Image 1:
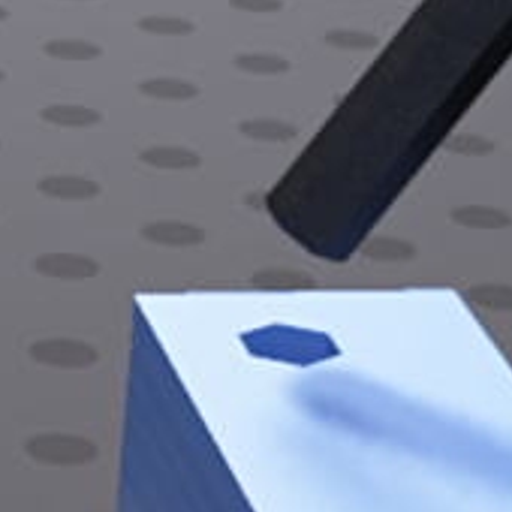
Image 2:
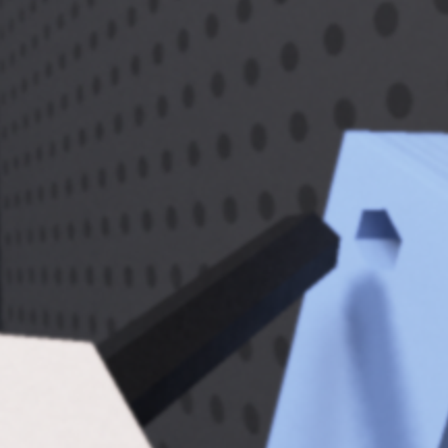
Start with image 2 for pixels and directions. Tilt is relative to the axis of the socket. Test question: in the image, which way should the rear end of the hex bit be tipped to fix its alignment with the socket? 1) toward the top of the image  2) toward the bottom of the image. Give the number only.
1
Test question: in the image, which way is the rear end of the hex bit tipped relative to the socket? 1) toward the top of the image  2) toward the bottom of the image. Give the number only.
2
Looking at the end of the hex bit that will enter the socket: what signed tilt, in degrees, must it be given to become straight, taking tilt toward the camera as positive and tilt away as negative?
27°
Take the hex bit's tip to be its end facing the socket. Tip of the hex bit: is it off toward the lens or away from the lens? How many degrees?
Away from the lens, 27°
